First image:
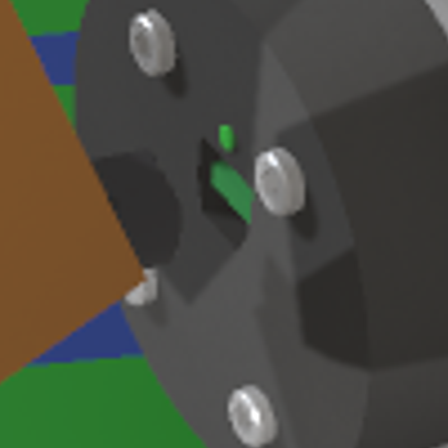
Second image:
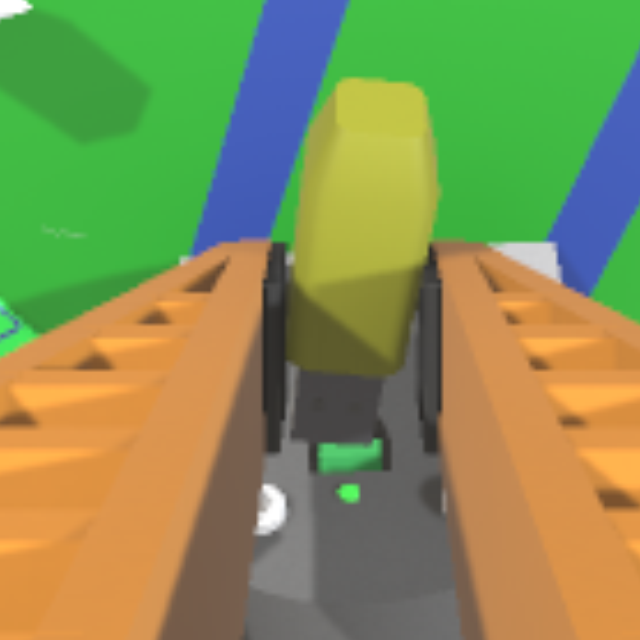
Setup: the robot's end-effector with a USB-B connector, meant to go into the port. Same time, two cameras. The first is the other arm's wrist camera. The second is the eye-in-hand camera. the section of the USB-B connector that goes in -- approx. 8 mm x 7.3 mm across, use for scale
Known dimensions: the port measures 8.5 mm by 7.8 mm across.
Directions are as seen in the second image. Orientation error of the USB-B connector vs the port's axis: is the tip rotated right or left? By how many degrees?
10° left
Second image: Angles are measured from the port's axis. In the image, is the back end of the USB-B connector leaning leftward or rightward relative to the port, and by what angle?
Rightward, 10°
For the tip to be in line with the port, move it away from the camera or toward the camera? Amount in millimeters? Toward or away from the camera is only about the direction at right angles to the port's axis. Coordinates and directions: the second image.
2.3 mm away
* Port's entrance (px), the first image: (223,197)
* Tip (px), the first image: (164,209)
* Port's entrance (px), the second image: (349,442)
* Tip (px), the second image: (330,417)
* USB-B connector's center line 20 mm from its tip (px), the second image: (354,271)
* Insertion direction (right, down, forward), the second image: [0.06, 0.78, 0.62]
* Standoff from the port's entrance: 6.6 mm
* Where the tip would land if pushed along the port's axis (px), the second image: (335,461)
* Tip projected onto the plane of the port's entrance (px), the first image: (234,185)
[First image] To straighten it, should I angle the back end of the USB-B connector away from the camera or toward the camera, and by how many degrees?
Toward the camera, 7 degrees
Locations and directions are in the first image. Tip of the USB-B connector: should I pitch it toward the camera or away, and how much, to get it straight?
Away, 7°
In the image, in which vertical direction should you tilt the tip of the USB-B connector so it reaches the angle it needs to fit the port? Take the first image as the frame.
Up
